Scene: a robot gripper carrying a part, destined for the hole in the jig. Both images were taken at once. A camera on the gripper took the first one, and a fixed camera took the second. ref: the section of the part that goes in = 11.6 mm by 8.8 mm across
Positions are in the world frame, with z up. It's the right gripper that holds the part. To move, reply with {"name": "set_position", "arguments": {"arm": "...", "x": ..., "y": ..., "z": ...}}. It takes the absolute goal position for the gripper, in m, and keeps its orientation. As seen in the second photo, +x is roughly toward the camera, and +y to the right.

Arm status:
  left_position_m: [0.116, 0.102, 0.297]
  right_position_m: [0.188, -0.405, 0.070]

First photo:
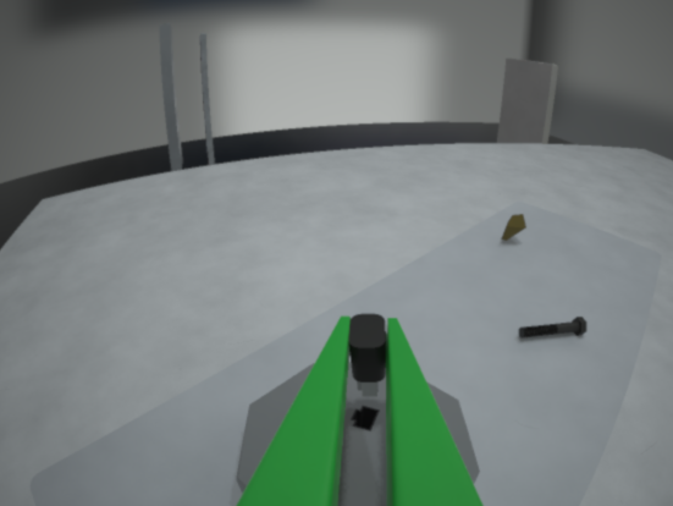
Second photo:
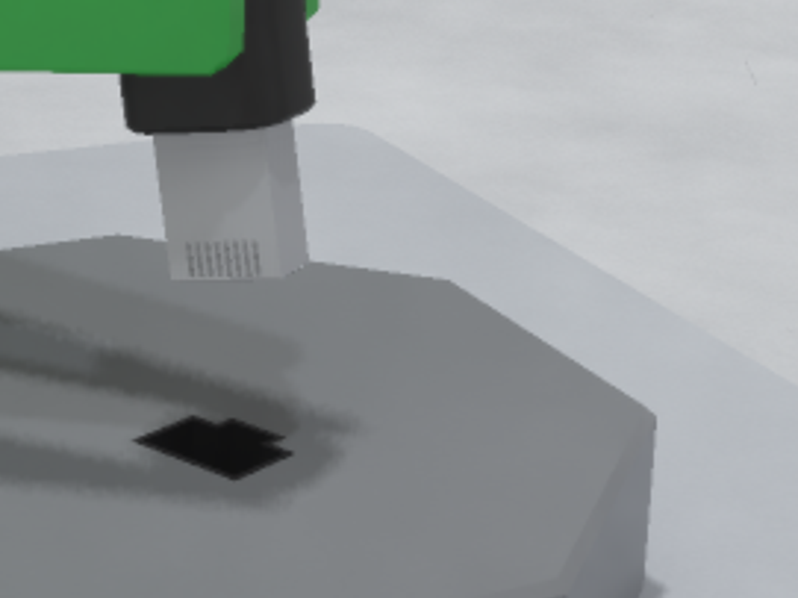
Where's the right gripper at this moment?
[0.188, -0.405, 0.070]

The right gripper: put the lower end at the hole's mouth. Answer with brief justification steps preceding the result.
Now at [0.188, -0.405, 0.070]
Move by [-0.002, -0.003, -0.019]
x: 0.188 - 0.002 = 0.186
y: -0.405 - 0.003 = -0.408
z: 0.070 - 0.019 = 0.051
Final answer: {"name": "set_position", "arguments": {"arm": "right", "x": 0.186, "y": -0.408, "z": 0.051}}
